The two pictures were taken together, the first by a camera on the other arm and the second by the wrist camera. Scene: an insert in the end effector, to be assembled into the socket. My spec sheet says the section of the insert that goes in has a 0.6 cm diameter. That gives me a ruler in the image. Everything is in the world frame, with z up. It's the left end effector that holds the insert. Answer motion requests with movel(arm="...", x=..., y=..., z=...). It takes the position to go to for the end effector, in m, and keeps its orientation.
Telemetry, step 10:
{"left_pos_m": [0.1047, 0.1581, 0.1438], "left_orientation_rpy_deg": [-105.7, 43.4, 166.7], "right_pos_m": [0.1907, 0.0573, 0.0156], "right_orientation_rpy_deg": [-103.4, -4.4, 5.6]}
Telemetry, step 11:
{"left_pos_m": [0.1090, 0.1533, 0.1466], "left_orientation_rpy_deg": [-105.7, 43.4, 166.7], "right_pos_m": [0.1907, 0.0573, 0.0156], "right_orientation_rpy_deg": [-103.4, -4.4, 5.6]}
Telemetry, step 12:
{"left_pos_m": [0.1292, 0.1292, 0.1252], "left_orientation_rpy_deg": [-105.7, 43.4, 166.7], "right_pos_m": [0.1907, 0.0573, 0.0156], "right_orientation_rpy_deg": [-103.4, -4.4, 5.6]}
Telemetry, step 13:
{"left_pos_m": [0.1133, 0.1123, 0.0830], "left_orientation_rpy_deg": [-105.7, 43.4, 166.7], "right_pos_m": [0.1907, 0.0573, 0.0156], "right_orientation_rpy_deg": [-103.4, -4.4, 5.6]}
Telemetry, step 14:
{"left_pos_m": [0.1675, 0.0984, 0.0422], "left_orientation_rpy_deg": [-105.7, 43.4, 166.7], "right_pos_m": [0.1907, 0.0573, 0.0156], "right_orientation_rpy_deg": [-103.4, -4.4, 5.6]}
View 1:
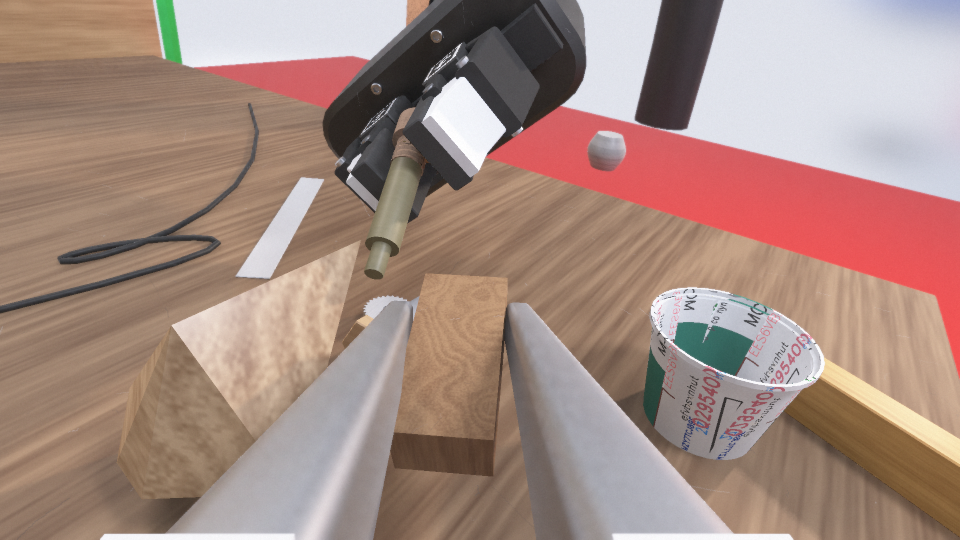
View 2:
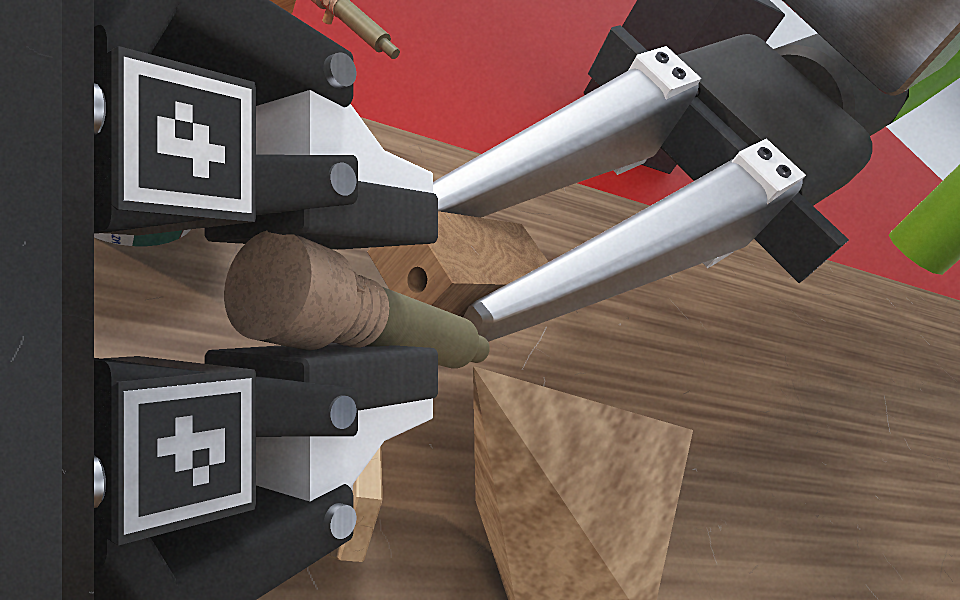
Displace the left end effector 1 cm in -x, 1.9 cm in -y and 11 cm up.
movel(arm="left", x=0.1575, y=0.0794, z=0.1522)
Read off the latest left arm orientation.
[-105.7, 43.4, 166.7]
